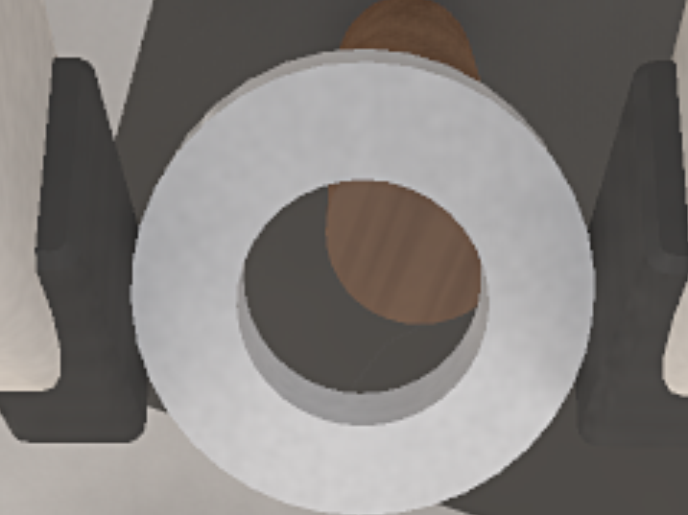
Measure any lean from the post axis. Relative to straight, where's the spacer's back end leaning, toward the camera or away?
It's leaning toward the camera.

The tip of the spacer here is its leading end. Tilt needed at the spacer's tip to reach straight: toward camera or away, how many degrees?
Toward, 5°

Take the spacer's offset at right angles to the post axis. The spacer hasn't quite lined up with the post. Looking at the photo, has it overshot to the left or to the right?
It has overshot to the left.

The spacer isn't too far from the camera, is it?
No, it isn't.
